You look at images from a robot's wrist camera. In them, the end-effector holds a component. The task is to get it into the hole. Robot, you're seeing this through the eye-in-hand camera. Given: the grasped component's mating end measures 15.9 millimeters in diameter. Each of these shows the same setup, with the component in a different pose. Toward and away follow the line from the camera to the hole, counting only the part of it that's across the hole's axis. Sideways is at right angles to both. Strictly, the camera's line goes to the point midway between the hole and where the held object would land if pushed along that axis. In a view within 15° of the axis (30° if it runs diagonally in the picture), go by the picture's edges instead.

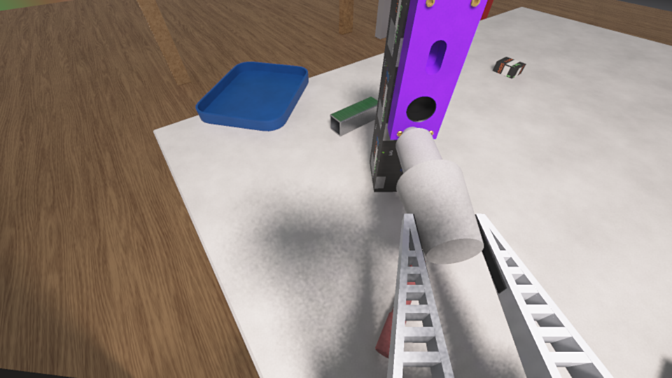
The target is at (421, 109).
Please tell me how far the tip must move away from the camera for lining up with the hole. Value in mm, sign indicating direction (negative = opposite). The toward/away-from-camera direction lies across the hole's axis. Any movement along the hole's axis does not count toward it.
-13
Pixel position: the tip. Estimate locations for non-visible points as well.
(410, 133)

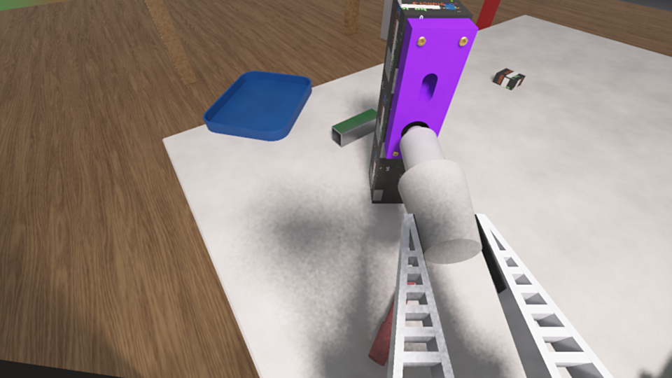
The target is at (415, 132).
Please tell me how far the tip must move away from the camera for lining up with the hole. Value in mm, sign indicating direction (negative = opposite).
0
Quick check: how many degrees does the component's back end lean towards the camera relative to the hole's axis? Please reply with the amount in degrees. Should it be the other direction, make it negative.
0
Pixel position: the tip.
(415, 132)

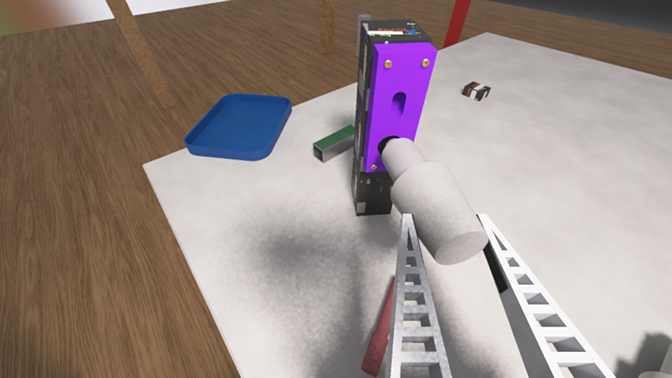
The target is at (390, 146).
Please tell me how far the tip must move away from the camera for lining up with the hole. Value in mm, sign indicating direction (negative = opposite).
3
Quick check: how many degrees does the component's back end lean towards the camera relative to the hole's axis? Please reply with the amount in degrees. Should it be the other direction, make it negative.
1
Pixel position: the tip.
(393, 145)

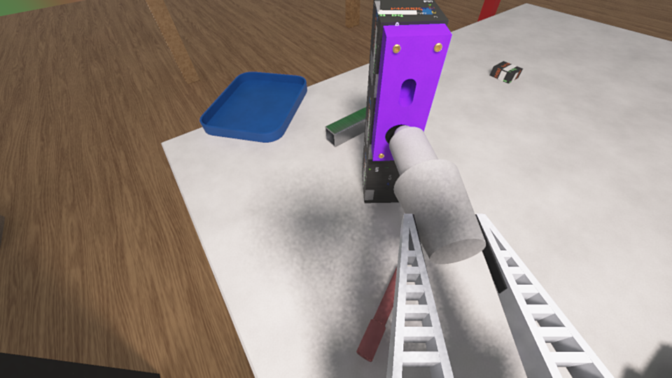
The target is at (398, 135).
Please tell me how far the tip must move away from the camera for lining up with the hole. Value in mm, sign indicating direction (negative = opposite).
3
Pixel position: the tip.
(402, 132)

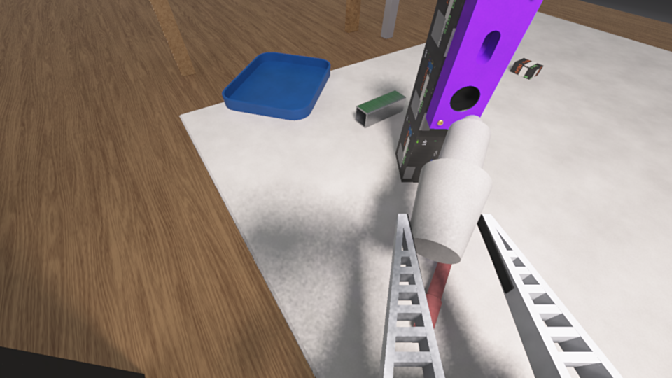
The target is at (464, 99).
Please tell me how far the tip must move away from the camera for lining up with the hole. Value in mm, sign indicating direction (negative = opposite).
-1
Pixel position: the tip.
(472, 122)

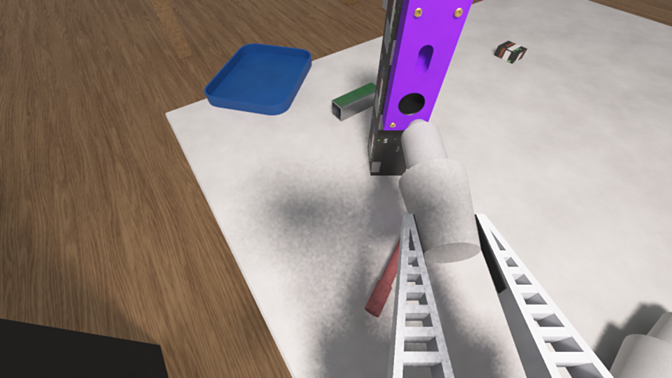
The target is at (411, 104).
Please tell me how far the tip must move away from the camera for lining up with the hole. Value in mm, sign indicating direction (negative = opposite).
0
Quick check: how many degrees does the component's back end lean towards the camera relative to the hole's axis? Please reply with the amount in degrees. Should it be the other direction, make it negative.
0
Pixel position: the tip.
(417, 126)

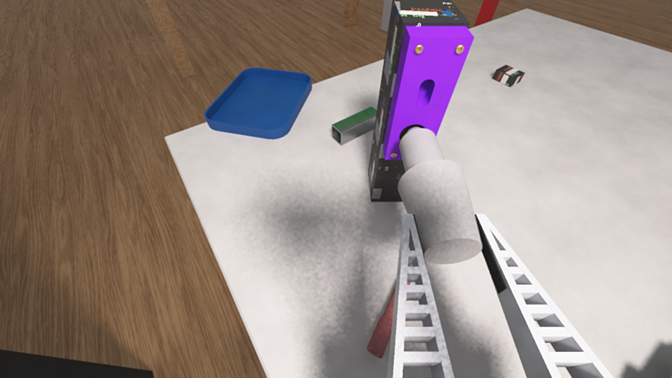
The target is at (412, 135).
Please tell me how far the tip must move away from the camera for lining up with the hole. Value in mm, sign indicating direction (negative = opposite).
3
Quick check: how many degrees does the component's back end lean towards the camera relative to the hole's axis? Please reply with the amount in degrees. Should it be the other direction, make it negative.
2
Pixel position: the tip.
(414, 134)

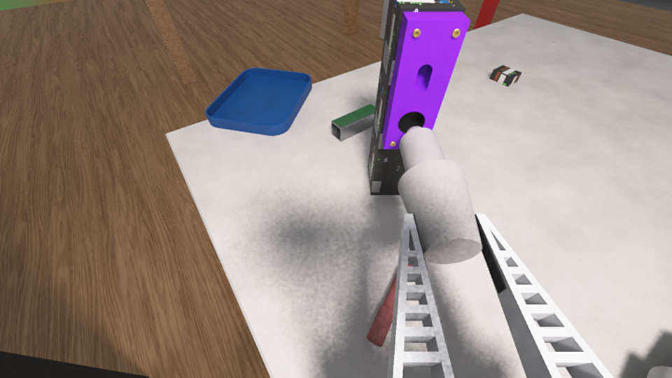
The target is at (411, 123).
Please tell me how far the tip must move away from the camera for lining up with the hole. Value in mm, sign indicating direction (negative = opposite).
0
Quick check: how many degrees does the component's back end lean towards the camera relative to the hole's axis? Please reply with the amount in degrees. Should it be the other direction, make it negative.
0
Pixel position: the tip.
(414, 133)
